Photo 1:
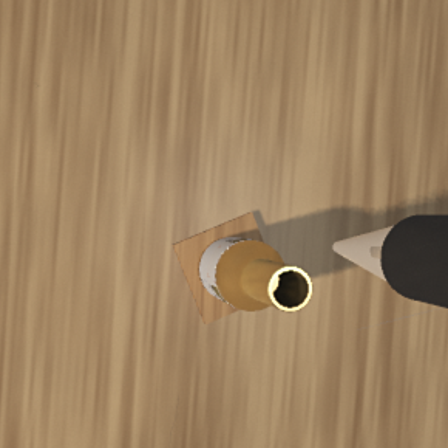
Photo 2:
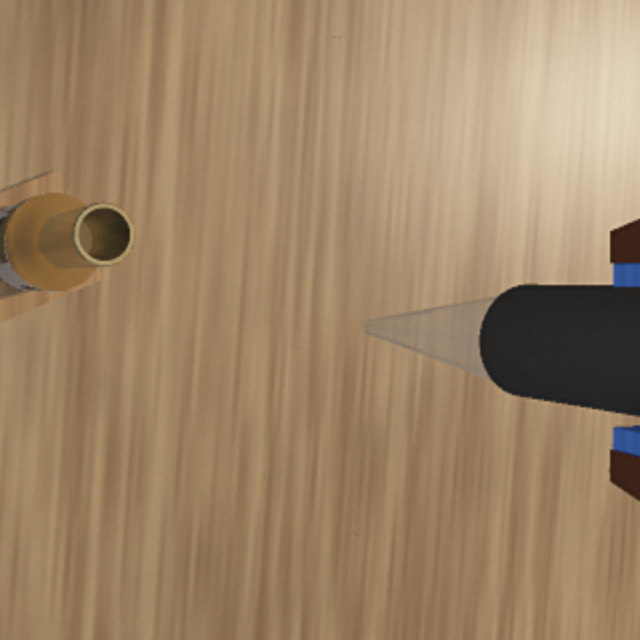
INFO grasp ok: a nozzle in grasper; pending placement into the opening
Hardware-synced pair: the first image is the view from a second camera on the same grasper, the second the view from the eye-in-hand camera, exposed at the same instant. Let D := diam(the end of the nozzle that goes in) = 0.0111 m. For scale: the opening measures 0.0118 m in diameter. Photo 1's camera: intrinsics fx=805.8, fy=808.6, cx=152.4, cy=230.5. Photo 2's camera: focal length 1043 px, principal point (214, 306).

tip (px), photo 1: (338, 247)
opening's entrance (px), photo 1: (290, 289)
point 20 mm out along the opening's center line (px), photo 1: (310, 295)
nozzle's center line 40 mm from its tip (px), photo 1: (433, 259)
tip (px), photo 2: (369, 326)
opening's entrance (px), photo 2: (104, 234)
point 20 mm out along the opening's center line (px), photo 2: (129, 230)
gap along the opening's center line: 90 mm
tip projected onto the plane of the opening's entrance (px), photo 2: (175, 309)
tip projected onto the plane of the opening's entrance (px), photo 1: (237, 234)
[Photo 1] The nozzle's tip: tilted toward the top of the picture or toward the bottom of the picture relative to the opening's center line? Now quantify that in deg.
0°
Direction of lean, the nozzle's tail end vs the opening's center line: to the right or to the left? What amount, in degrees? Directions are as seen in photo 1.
0°
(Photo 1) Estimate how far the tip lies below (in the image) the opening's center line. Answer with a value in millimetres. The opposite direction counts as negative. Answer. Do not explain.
-17
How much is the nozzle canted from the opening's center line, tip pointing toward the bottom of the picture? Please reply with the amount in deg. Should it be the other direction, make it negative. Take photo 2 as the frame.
0
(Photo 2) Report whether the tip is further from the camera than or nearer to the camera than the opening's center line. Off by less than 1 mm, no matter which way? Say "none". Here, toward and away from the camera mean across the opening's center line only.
further
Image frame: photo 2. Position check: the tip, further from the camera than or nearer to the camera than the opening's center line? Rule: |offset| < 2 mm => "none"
further
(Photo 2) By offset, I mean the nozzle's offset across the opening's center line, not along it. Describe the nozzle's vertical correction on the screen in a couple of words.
Move it up
